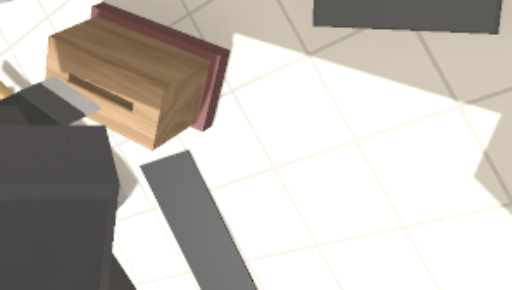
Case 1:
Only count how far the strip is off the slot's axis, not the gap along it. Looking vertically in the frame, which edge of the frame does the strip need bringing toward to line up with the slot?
The bottom edge

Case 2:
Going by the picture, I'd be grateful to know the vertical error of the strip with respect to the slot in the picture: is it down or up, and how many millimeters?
Up, 2 mm

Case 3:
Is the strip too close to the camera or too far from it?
Too far

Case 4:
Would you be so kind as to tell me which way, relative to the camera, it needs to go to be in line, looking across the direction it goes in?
Toward the camera

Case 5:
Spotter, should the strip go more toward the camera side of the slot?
Yes

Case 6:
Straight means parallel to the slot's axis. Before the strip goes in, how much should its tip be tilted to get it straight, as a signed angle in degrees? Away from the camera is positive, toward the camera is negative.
+14°
